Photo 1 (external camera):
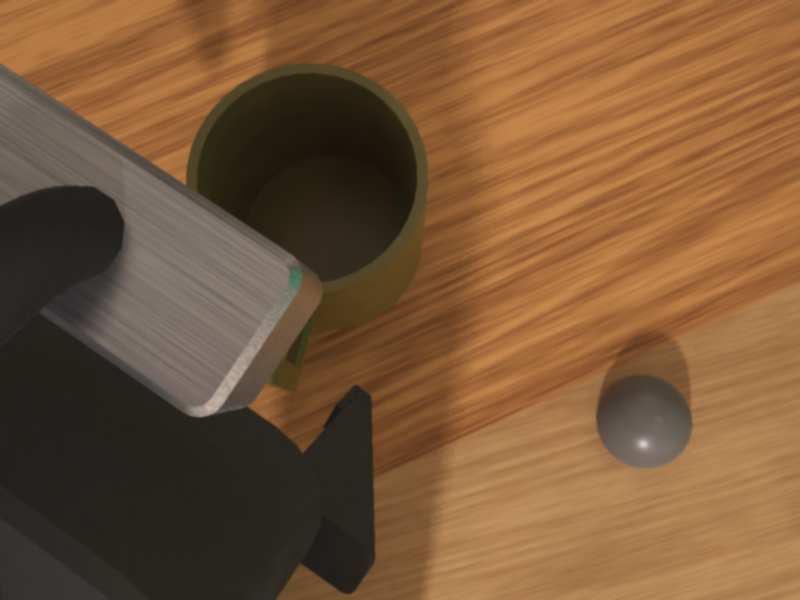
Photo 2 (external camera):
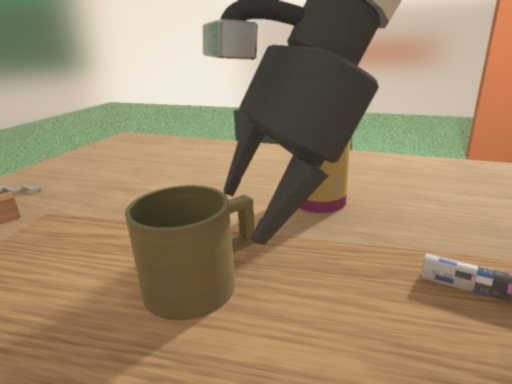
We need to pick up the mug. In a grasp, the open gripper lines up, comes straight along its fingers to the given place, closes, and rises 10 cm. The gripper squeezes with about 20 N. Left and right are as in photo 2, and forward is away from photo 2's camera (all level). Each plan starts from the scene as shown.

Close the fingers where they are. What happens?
It's held firmly, and lifts cleanly.

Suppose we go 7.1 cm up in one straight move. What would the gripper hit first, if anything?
Nothing

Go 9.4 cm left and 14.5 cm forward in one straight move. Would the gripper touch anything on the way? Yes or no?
Yes

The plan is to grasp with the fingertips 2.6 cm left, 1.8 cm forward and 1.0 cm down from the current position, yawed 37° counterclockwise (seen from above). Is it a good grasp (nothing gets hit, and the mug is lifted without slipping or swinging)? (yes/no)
yes

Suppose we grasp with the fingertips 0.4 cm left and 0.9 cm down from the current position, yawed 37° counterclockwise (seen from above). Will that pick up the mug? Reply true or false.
true

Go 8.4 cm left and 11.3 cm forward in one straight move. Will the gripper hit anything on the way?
Yes

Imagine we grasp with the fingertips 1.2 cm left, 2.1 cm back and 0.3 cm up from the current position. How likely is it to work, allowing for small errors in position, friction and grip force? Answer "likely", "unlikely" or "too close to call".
likely

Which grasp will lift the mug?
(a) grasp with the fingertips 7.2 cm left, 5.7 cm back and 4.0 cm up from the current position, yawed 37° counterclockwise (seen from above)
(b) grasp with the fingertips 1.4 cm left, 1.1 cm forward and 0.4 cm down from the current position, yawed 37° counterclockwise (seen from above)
(b)

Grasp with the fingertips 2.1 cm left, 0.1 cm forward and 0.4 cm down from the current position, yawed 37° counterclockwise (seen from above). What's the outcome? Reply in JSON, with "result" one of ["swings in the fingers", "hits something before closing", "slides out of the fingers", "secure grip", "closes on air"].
{"result": "secure grip"}
